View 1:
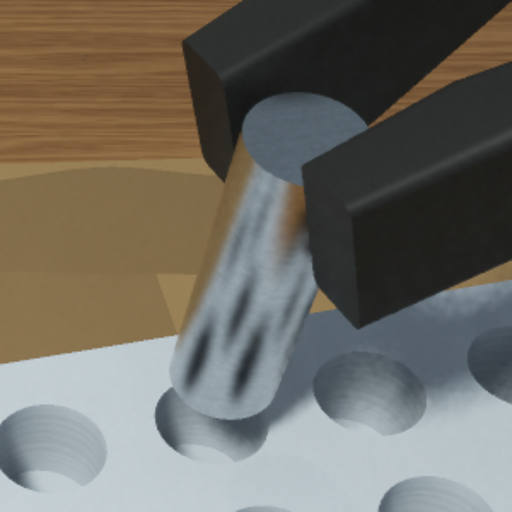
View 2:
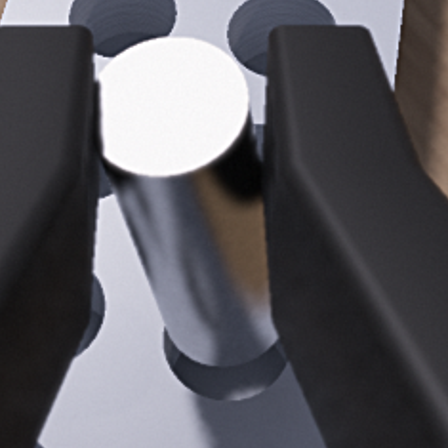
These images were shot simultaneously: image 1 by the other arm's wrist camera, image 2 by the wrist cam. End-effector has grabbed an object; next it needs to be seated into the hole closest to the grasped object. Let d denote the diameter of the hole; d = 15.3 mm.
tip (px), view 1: (223,375)
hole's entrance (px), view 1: (211,420)
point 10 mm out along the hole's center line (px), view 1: (224,370)
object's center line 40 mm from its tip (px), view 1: (303,150)
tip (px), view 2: (225,306)
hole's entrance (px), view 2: (227,338)
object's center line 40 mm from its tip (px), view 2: (169,114)
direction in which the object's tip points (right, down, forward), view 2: [0.15, 0.58, 0.80]
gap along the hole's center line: 8.9 mm
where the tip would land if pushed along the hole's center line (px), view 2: (227,338)
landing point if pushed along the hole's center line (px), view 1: (212,419)

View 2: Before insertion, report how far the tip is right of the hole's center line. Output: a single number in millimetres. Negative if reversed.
0.0

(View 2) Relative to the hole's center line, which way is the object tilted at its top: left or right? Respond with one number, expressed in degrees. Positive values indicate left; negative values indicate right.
+5

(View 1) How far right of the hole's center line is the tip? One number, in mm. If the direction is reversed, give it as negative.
0.0
